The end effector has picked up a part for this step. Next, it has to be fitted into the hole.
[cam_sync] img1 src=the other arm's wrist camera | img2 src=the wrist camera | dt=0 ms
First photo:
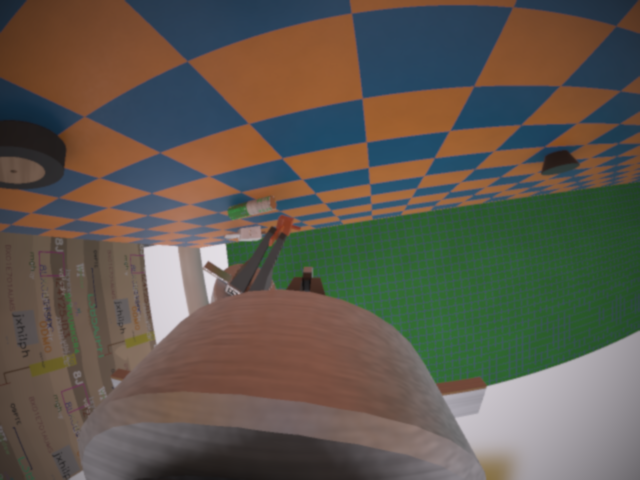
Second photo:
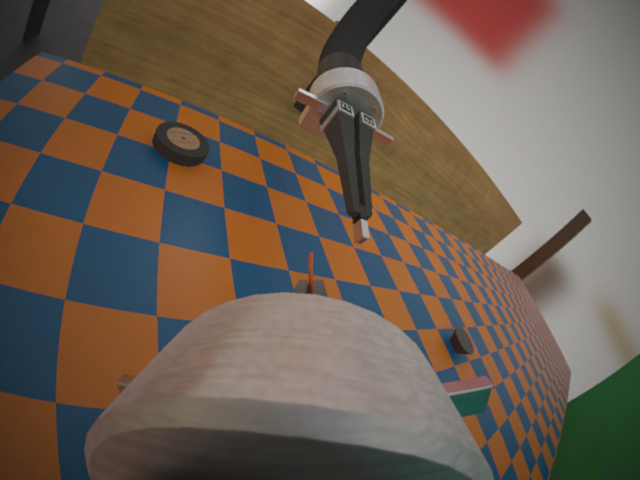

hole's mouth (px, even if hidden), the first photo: [308, 273]
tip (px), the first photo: [270, 242]
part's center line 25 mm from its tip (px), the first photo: [277, 234]
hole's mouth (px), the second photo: [362, 241]
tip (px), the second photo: [310, 253]
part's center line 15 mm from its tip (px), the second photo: [310, 274]
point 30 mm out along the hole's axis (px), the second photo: [366, 281]
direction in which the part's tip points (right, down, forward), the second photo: [-0.01, -0.90, 0.44]
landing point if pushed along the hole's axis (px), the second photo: [310, 244]
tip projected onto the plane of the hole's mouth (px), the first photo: [268, 244]

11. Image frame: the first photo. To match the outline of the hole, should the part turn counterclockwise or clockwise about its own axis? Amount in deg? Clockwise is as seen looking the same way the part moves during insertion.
Hard to tell from this view: probably between 28° clockwise and 4° counterclockwise. I'd look again from closer, or from another side.

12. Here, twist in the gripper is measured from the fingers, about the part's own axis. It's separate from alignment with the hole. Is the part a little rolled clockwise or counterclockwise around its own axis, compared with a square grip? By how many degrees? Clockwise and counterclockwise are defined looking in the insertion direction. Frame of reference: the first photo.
Can't tell exactly from this view: probably between 44° clockwise and 12° clockwise. A closer look or another angle would help.

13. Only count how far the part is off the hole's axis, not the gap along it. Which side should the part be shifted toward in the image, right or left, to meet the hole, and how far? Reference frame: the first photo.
Right, 28 mm

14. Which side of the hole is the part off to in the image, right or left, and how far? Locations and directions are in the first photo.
Left, 28 mm

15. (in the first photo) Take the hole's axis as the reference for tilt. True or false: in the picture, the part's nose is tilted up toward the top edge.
False

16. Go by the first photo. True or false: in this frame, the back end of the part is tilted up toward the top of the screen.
True

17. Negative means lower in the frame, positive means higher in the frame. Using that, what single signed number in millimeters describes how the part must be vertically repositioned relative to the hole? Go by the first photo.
-21 mm
